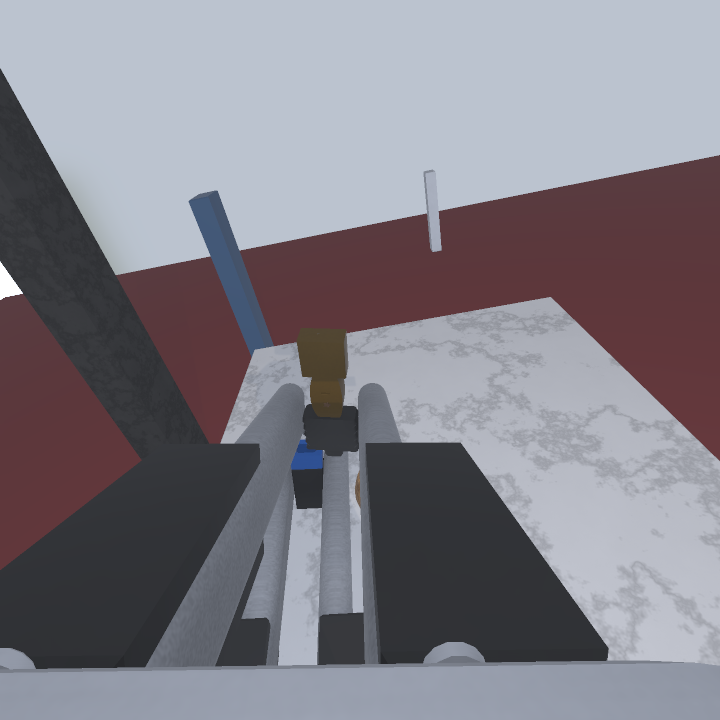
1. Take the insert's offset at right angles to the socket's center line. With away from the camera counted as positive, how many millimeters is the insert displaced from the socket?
-6 mm
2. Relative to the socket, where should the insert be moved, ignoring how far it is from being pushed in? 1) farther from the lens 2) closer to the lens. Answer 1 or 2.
1
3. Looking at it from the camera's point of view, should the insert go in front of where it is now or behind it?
behind
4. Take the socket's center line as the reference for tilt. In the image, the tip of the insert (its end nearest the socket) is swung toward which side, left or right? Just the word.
right
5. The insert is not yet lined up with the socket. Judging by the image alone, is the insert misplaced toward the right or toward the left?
Toward the right
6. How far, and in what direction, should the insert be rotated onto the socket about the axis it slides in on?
8 degrees counterclockwise
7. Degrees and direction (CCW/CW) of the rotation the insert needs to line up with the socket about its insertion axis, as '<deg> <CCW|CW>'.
8 CCW
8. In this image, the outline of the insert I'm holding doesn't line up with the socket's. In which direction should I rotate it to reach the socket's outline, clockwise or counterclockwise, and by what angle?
Counterclockwise, 8°.
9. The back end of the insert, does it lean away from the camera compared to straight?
No
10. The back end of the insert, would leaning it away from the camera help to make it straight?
Yes
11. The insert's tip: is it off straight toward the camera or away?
Away, by 6°.
